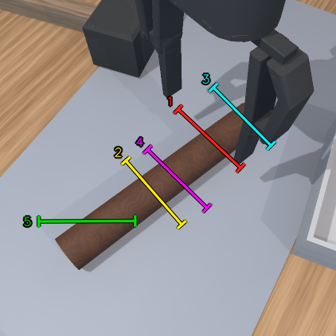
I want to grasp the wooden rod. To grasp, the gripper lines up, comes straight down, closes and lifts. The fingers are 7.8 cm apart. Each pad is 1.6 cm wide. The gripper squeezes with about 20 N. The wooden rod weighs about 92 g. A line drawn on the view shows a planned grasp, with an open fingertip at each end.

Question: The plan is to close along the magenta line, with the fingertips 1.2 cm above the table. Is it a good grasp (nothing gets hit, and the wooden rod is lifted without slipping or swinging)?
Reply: Yes.
